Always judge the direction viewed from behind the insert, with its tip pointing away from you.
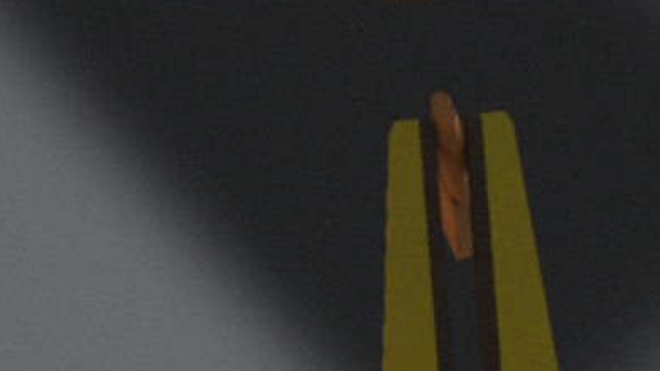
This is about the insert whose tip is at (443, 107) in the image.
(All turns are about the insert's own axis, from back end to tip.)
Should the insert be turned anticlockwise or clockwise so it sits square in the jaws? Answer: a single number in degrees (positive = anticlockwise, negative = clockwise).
15
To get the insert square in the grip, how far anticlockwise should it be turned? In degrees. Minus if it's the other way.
15
